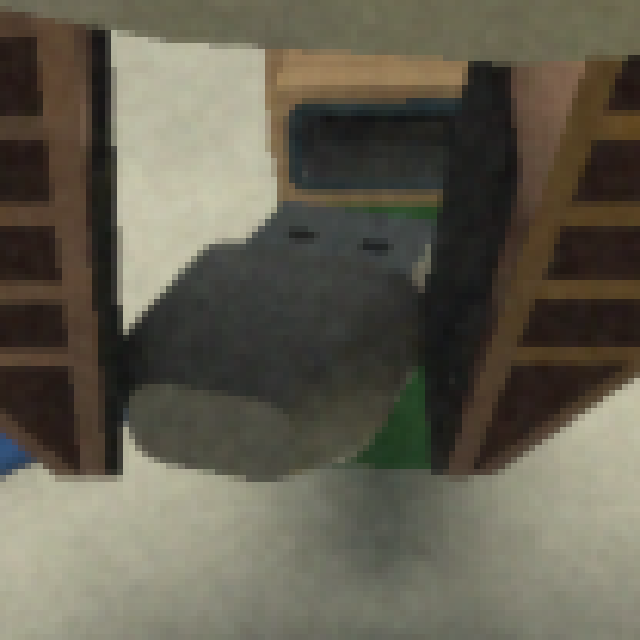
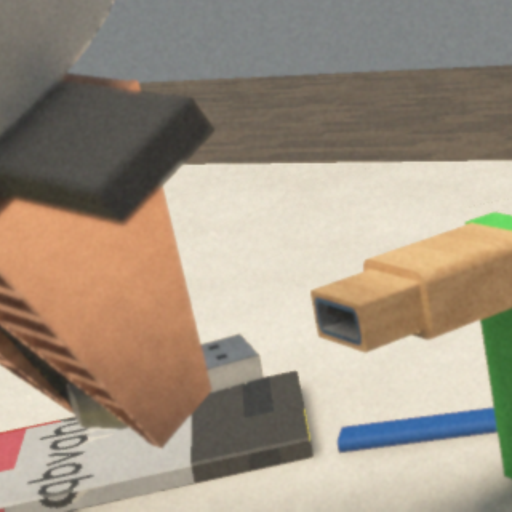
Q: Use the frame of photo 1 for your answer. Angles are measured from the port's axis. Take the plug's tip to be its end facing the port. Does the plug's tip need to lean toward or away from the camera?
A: It needs to lean away from the camera.
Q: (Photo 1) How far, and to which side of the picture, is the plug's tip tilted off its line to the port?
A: 13° to the right
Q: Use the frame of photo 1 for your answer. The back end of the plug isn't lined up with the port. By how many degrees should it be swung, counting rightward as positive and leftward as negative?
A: +13°
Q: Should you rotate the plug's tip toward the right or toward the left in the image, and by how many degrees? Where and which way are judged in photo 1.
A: Toward the left, 13°
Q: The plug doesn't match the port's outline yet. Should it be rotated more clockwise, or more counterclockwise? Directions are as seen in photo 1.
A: It should be rotated more counterclockwise.
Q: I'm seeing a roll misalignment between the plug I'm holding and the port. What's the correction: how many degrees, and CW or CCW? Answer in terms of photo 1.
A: 3° CCW
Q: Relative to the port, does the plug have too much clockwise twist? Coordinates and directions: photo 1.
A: Yes.
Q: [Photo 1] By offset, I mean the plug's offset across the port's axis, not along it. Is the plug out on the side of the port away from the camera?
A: Yes
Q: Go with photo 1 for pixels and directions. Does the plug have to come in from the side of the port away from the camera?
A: Yes
